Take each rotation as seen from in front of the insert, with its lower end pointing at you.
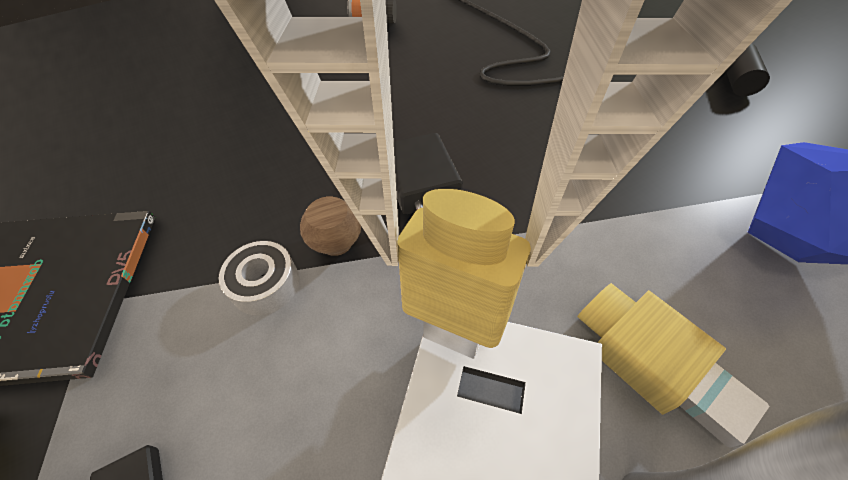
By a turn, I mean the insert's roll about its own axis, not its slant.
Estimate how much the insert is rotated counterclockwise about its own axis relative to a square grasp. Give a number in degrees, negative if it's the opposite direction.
25
